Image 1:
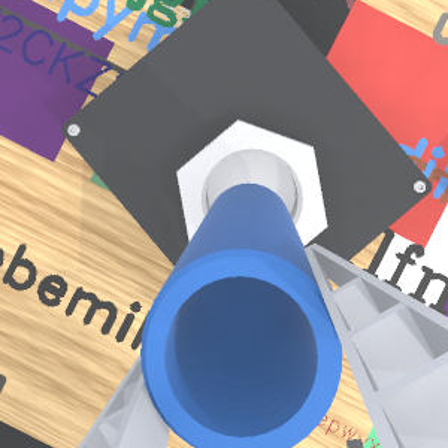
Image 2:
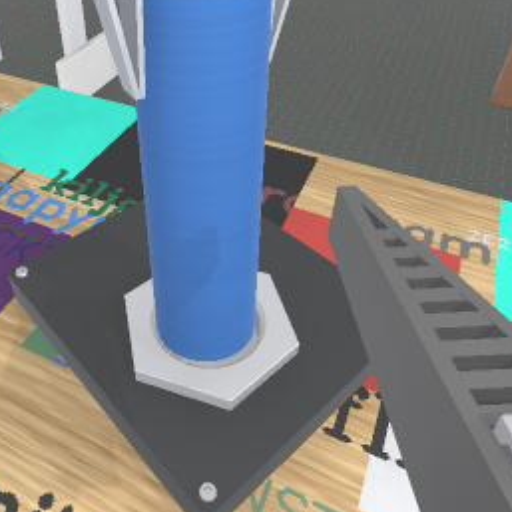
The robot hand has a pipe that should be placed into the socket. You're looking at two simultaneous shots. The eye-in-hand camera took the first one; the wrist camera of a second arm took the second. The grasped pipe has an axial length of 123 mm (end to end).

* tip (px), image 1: (248, 226)
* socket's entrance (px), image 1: (252, 199)
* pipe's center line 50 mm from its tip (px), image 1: (247, 254)
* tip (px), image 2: (205, 322)
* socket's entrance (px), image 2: (207, 317)
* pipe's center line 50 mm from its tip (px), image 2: (202, 216)
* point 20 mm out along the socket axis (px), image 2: (209, 285)
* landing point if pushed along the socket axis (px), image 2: (204, 337)
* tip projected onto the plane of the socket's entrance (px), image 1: (248, 220)

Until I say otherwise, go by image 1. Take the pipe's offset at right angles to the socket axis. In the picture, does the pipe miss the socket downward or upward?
It misses downward in the picture.

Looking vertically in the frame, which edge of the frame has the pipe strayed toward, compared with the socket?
The bottom edge

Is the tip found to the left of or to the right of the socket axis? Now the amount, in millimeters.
left, 1.7 mm

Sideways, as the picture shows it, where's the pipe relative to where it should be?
Too far left

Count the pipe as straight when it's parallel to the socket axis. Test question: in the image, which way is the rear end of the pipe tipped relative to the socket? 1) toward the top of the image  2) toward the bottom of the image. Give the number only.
1

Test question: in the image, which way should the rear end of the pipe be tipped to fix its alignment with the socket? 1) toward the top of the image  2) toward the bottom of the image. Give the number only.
2

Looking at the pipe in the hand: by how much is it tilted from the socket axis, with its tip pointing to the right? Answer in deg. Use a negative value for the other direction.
1.9

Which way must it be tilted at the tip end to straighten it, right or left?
left
